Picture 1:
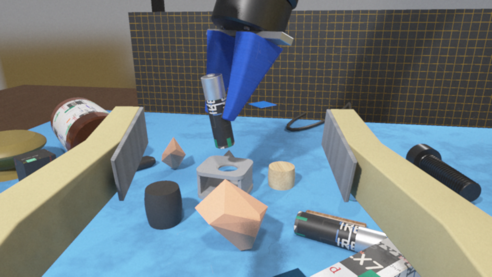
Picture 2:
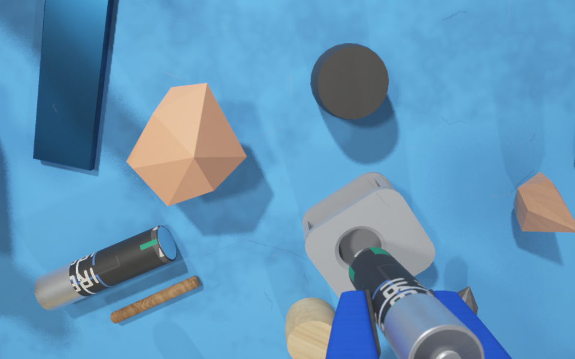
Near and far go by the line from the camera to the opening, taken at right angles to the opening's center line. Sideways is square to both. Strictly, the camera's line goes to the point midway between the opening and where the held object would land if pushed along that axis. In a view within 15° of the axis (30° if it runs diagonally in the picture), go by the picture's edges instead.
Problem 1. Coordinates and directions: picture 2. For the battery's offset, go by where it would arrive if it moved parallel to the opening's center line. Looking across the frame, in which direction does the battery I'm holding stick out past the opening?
To the right.

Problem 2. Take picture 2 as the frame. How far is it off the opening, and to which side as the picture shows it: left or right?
1.0 mm to the right

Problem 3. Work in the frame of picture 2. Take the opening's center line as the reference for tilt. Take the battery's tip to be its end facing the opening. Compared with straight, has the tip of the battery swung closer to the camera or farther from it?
farther

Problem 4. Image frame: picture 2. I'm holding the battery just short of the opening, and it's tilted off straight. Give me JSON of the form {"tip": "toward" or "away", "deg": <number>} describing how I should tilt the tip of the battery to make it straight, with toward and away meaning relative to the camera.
{"tip": "toward", "deg": 7}

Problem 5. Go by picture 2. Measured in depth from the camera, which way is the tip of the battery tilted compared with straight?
Away from the camera

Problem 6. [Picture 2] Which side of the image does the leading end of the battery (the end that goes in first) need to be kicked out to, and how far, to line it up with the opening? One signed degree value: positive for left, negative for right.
-7°

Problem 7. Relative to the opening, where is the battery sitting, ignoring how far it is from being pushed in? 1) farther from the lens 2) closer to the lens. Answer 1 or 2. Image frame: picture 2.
2
